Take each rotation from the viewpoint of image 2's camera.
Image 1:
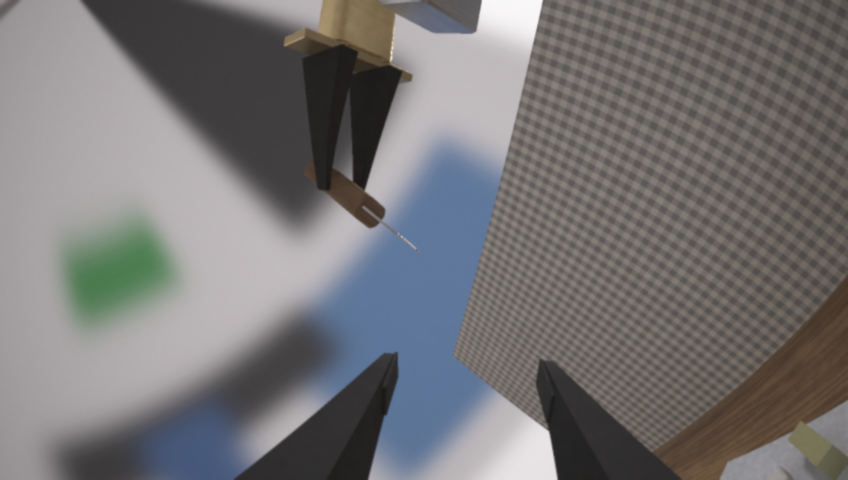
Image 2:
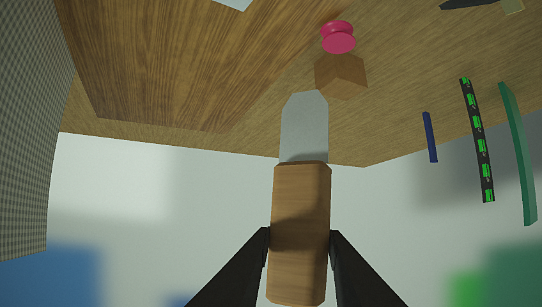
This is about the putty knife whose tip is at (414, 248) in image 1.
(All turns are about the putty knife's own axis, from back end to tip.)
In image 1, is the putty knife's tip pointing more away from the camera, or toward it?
toward
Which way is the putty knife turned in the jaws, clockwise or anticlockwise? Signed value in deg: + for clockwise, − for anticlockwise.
-24
